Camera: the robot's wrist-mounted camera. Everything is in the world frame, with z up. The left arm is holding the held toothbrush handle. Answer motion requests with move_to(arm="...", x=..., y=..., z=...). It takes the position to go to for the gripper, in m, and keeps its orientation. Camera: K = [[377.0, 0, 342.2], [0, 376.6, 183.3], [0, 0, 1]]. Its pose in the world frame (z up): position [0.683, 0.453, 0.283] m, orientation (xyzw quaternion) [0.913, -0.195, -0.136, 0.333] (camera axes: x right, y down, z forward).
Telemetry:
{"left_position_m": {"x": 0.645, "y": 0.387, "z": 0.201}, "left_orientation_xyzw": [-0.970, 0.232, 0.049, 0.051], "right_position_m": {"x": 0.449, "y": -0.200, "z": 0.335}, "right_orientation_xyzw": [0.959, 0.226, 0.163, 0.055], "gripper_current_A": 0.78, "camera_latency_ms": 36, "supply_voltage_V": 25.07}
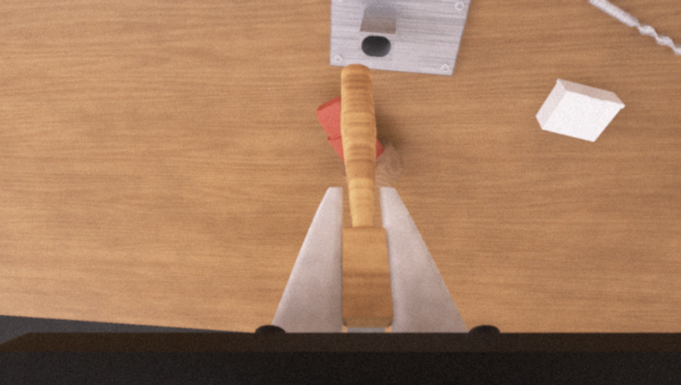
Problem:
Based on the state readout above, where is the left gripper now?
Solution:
{"x": 0.645, "y": 0.387, "z": 0.201}
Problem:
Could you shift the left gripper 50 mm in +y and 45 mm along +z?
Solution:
move_to(arm="left", x=0.645, y=0.437, z=0.246)
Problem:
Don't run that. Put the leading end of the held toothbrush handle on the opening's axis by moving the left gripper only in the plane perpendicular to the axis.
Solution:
move_to(arm="left", x=0.651, y=0.383, z=0.201)
